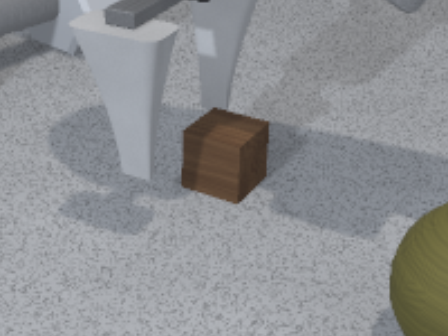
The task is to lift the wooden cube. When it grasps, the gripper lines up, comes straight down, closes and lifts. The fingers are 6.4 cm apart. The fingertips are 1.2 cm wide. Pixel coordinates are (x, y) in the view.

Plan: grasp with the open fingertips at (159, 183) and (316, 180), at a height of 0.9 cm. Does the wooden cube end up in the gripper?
No
